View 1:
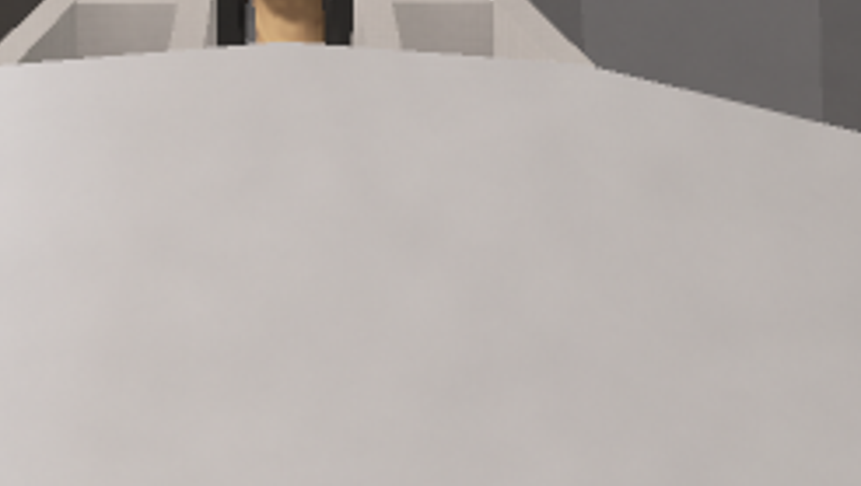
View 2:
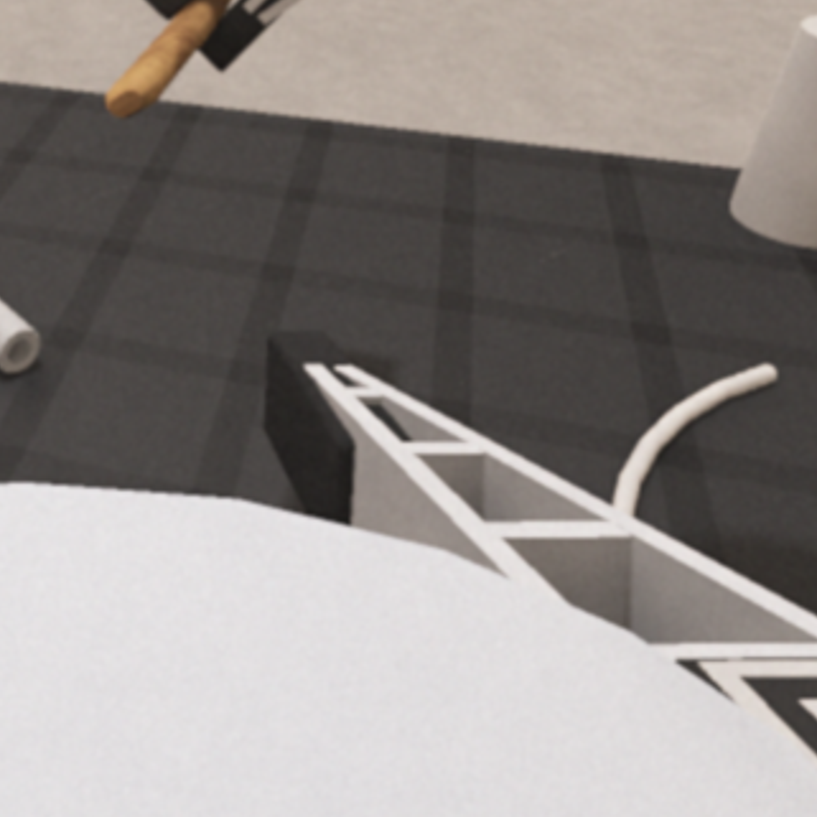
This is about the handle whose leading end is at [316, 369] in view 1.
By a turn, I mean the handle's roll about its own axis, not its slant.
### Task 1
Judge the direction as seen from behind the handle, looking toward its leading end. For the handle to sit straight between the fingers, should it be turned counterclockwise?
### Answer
no
